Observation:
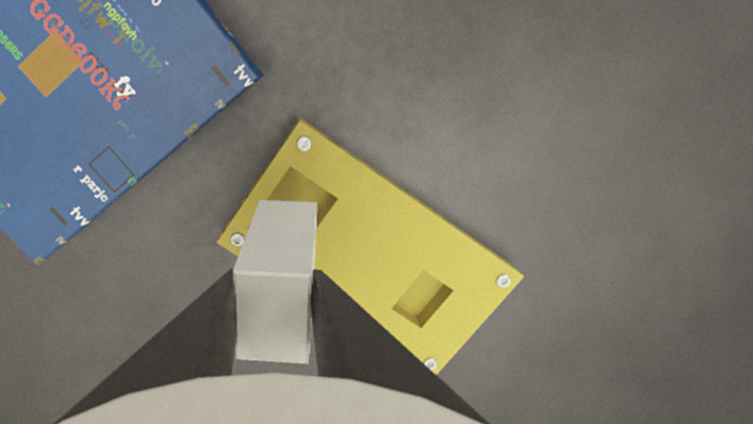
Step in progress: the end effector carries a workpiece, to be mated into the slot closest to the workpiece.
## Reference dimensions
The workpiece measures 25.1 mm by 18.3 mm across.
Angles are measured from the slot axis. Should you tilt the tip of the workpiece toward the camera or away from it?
away
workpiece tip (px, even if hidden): [287, 236]
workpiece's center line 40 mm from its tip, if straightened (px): [287, 286]

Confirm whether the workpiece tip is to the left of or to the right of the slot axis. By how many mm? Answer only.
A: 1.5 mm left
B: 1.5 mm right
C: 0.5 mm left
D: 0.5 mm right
A

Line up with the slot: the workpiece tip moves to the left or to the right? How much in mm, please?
right, 1.5 mm

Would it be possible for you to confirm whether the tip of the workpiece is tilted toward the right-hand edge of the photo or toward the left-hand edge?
It is tilted toward the right-hand edge.
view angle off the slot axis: 15.8°
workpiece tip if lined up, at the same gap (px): [292, 228]
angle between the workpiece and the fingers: 8.6°
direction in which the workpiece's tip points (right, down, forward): [0.10, -0.38, 0.92]
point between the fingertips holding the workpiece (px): [275, 290]
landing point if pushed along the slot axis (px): [288, 221]

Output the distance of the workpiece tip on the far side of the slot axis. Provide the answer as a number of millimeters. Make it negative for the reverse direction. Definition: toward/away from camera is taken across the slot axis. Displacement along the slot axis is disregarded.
2.9

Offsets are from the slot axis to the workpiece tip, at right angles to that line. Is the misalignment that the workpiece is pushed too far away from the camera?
Yes
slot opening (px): [292, 213]

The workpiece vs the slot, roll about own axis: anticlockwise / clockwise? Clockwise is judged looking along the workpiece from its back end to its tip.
anticlockwise
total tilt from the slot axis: 6.8°
